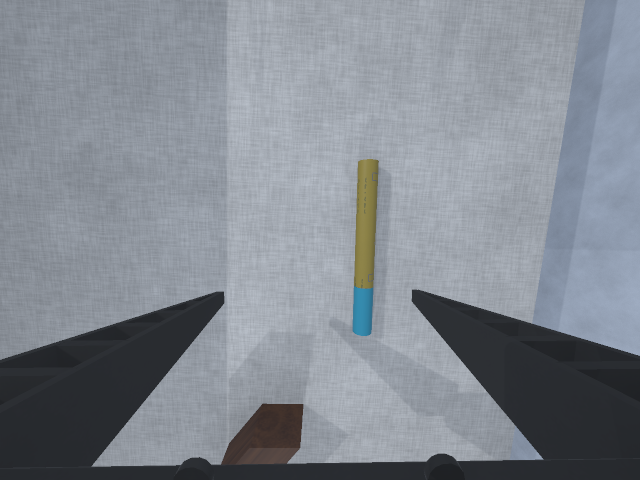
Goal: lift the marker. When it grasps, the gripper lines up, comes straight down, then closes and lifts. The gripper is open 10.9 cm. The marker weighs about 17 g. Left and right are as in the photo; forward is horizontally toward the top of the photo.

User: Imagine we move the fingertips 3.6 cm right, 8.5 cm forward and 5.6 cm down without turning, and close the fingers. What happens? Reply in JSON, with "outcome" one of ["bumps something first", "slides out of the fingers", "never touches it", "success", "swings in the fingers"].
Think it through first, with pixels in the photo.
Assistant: Open fingertips: (294, 166) and (431, 166)
Their height above the table: 0.7 cm
Way in: clear.
The fingers overlap it by 1.0 cm from their tips.
Width at the pads: 1.5 cm
Once gripped, the pads press on it head-on.
Weight: about 17 g
Center of mass: (364, 250), 6.8 cm horizontally from the middle of where it's gripped
The pads can hold that.
Answer: {"outcome": "success"}
